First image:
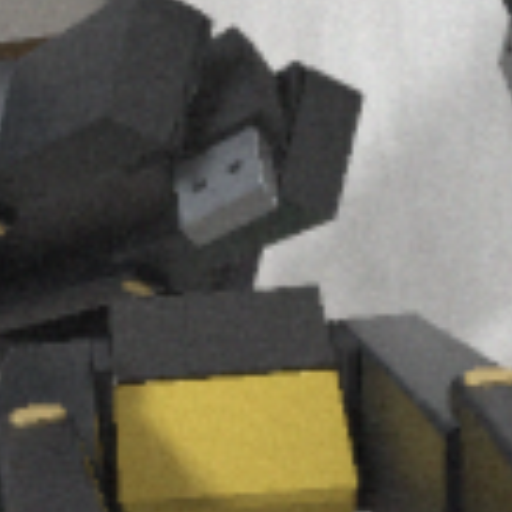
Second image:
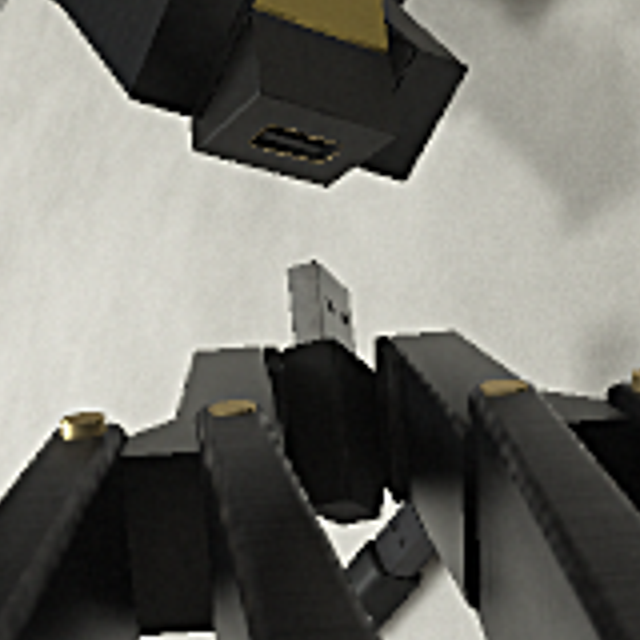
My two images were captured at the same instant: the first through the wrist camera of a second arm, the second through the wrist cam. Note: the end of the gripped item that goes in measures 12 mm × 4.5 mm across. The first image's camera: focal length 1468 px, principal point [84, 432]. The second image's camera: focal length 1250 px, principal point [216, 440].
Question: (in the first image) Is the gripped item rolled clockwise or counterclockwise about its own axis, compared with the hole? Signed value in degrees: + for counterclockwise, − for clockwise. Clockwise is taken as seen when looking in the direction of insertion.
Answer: -30
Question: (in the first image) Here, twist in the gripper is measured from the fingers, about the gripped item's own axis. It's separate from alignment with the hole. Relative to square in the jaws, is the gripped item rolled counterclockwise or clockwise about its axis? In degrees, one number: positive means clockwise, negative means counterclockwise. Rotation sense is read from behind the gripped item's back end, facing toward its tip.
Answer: -26
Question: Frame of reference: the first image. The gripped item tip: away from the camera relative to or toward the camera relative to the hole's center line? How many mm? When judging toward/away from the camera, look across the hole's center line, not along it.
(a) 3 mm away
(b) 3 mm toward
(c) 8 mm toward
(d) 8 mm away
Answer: b
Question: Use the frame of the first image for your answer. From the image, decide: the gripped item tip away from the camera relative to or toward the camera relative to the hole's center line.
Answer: Toward
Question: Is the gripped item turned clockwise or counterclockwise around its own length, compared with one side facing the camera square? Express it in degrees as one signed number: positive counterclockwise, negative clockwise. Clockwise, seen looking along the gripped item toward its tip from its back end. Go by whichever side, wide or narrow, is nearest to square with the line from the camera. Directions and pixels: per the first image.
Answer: -24
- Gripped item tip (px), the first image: [230, 217]
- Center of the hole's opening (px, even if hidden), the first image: [214, 340]
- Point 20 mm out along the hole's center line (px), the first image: [201, 229]
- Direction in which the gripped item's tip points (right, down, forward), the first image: [0.03, 0.75, -0.66]
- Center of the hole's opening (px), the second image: [296, 144]
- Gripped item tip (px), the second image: [318, 278]
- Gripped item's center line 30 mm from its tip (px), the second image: [341, 487]
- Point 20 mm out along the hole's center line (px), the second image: [311, 275]
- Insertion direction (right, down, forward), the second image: [-0.08, -0.95, 0.30]
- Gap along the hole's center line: 19 mm
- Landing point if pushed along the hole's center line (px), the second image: [304, 159]
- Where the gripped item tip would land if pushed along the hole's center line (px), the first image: [244, 321]
